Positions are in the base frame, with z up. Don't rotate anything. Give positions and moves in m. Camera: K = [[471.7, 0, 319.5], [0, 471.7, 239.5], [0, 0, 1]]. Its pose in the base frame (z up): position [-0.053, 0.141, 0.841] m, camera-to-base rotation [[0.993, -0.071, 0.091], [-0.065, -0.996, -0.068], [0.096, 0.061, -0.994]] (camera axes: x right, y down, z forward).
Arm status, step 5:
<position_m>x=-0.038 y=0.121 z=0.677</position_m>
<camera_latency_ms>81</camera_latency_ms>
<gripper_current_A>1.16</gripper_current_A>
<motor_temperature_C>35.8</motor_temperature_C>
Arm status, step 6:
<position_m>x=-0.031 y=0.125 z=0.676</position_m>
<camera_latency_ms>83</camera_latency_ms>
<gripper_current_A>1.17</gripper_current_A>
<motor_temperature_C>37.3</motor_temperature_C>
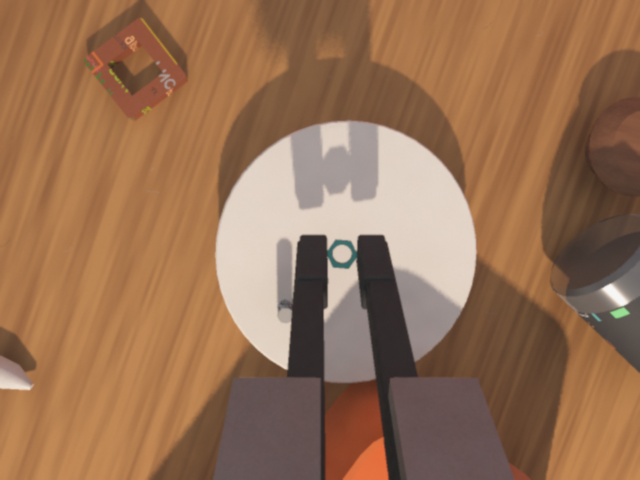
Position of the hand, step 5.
x=-0.038 y=0.121 z=0.677
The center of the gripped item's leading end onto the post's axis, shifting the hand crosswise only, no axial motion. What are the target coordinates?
x=-0.052 y=0.104 z=0.676
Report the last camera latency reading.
83 ms
